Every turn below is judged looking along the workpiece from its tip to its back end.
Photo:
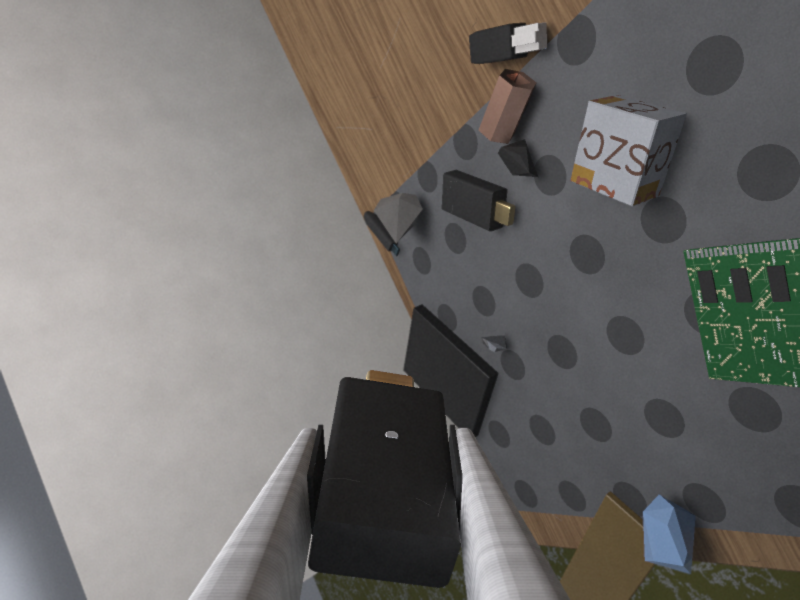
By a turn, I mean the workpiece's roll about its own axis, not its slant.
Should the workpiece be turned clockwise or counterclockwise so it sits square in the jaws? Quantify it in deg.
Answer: 10.5 degrees clockwise
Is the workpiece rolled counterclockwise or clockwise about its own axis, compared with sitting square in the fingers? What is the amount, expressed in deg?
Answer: 10.5 degrees counterclockwise
